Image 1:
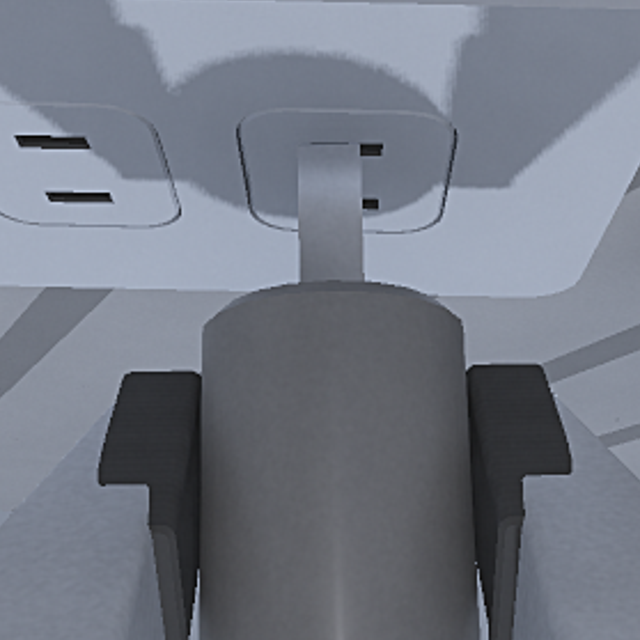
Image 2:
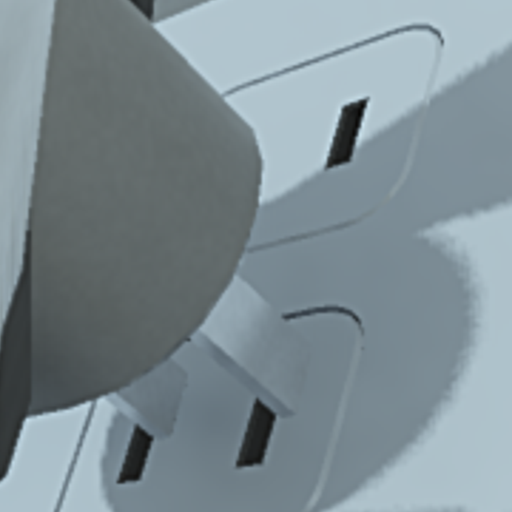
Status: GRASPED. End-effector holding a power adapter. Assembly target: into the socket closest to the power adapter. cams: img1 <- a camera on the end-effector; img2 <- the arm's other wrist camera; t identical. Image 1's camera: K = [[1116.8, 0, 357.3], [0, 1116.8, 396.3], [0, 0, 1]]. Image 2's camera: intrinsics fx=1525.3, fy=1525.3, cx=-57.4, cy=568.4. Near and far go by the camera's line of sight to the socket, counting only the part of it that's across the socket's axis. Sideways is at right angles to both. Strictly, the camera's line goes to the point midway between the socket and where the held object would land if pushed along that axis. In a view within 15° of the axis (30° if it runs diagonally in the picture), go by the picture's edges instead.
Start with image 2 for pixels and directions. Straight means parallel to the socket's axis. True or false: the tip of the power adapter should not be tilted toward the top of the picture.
True
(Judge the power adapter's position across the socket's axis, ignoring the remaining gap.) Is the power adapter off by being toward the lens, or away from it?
Toward the lens, 2.5 mm.
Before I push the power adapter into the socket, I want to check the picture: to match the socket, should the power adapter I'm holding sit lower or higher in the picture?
lower
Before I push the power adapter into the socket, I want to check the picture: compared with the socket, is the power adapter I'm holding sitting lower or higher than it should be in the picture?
higher
